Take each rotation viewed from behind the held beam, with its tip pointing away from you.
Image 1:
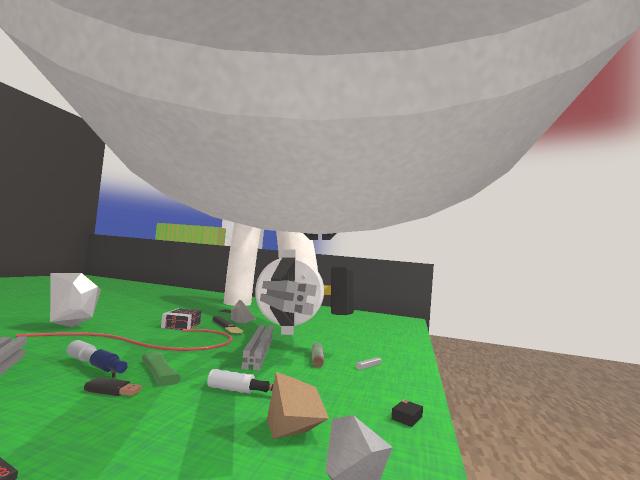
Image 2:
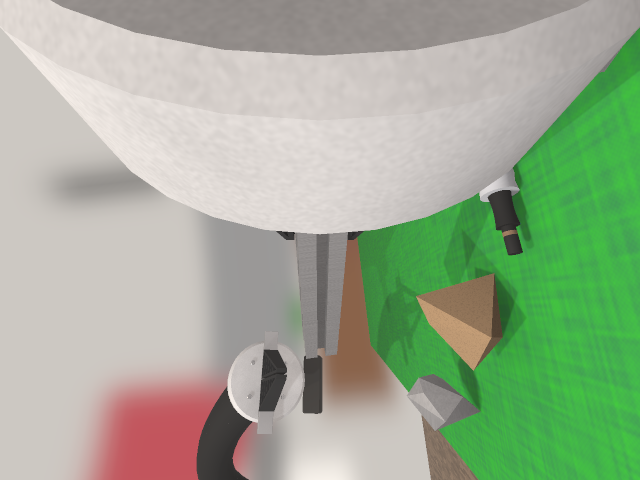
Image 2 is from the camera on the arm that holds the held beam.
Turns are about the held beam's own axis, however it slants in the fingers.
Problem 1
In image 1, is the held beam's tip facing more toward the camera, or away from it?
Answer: Toward

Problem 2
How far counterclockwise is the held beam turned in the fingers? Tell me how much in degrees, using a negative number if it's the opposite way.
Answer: 9

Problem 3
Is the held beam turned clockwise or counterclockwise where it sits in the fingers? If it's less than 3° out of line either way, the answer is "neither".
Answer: Counterclockwise
